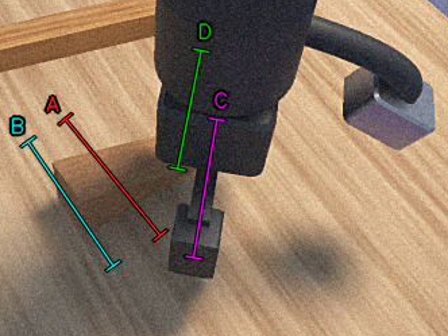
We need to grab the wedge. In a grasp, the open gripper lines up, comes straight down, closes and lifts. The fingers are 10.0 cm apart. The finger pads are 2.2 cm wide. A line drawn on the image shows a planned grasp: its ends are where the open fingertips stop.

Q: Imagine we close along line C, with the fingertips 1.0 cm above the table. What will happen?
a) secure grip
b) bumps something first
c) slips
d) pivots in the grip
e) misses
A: e
